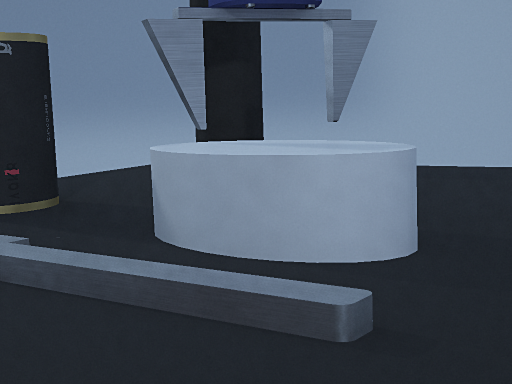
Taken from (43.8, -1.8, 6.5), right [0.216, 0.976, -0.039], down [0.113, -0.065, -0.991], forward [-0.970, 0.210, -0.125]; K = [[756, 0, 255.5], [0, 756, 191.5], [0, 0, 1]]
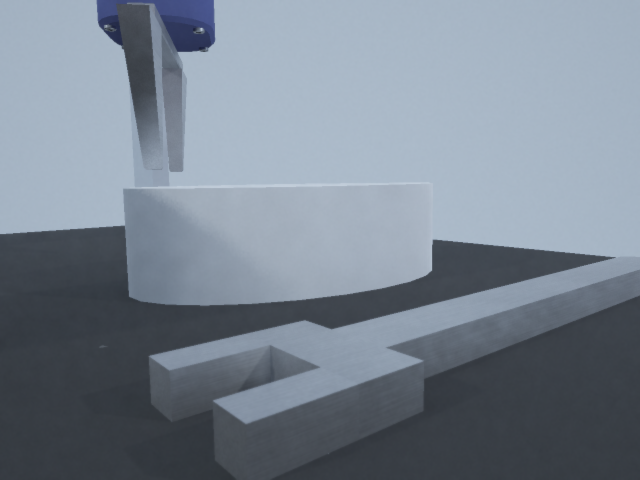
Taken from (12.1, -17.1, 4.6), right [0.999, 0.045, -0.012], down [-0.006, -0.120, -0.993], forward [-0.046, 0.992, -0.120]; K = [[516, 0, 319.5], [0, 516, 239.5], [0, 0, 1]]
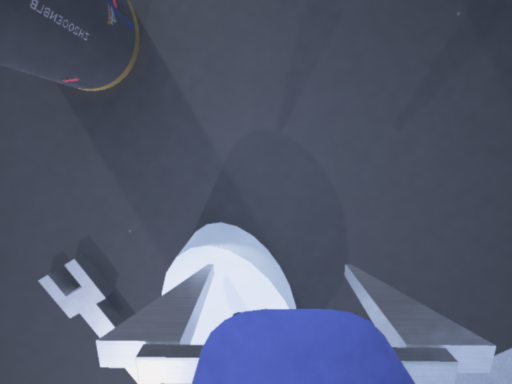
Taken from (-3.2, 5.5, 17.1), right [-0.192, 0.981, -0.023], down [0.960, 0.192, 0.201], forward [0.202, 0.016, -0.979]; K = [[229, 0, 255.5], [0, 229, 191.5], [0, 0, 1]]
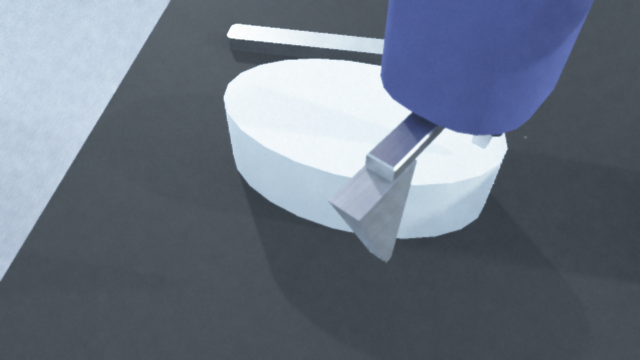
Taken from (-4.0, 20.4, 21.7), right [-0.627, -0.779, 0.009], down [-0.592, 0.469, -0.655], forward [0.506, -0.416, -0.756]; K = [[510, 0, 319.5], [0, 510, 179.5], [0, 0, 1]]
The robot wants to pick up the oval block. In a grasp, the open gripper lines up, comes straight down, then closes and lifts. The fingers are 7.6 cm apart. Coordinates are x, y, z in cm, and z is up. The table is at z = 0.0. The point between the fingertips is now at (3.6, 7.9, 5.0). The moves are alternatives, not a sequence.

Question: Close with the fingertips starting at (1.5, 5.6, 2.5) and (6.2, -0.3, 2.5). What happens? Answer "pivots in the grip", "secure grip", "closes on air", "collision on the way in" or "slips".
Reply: slips

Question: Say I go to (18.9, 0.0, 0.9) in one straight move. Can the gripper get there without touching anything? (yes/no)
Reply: no

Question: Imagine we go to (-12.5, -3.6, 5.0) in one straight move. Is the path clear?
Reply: No
